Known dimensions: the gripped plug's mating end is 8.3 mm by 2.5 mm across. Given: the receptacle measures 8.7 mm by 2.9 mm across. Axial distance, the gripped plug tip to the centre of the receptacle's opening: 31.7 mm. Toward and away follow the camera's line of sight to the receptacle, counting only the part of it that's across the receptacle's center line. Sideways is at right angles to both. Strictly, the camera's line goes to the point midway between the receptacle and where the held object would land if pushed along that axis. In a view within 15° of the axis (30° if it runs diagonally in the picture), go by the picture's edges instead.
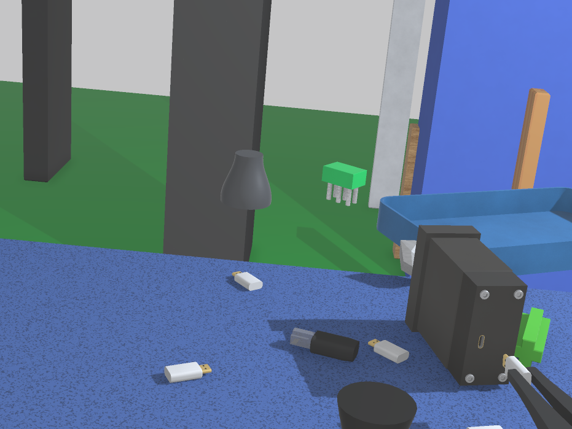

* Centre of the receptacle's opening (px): (481, 341)
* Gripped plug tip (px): (504, 360)
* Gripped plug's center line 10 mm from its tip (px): (512, 368)
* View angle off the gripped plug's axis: 38.0°
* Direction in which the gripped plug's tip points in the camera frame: [-0.20, -0.32, 0.93]
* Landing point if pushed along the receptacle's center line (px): (482, 334)
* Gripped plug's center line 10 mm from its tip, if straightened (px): (512, 368)
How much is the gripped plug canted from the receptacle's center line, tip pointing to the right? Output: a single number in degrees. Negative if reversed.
-1.1
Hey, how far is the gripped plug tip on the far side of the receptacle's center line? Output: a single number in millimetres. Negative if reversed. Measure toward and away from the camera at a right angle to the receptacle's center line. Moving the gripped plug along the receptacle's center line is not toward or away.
-3.3
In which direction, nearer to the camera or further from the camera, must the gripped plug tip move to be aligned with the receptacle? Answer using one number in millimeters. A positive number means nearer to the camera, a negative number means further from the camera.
-3.3
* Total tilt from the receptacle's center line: 1.5°
